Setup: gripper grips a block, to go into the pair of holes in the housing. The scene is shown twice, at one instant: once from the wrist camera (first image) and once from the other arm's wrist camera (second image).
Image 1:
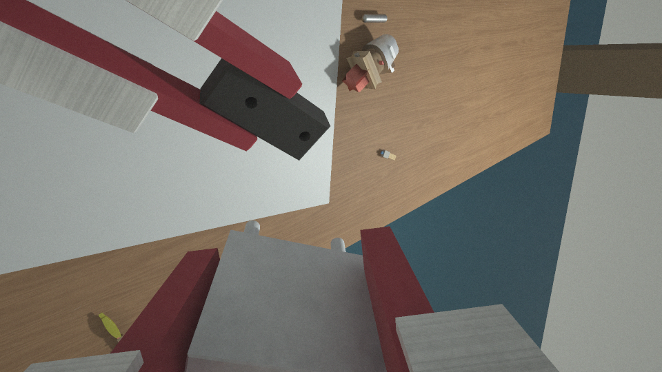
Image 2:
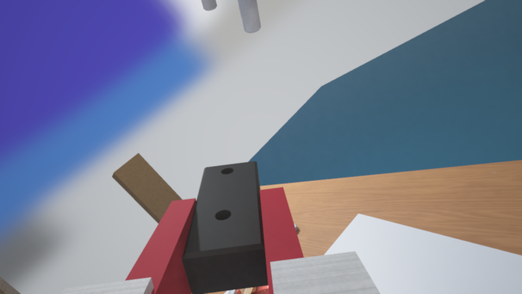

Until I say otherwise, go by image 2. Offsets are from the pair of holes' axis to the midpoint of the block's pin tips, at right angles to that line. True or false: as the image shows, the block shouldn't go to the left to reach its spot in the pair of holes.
False

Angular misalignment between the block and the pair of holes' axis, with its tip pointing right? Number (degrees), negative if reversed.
+6

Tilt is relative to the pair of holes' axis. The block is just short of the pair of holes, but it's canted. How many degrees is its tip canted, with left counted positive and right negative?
-6°

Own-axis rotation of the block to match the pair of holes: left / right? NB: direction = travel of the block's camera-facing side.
left

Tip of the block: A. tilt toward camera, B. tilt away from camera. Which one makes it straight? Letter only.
A

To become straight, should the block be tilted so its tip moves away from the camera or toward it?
It should be tilted so its tip moves toward the camera.

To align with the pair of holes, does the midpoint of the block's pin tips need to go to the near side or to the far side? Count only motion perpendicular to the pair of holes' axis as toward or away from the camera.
near side

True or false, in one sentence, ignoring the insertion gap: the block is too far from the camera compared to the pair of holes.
True, it is too far from the camera.

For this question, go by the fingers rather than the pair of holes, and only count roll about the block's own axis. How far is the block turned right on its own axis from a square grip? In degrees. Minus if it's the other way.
-22
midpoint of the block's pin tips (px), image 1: (296, 234)
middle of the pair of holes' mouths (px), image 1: (279, 120)
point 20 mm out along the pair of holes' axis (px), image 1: (285, 144)
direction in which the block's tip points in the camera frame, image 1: [-0.06, -0.43, 0.90]
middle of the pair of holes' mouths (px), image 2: (225, 190)
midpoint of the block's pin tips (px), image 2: (229, 18)
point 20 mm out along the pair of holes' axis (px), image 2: (216, 143)
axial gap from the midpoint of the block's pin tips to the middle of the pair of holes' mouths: 60.2 mm
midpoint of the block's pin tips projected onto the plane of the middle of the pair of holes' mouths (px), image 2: (252, 179)
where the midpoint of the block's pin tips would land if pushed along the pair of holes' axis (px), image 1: (274, 142)

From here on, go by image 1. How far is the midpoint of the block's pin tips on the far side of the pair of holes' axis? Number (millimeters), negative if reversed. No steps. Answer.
+11.1

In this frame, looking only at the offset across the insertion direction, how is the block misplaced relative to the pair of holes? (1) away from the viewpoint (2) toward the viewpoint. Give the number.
1
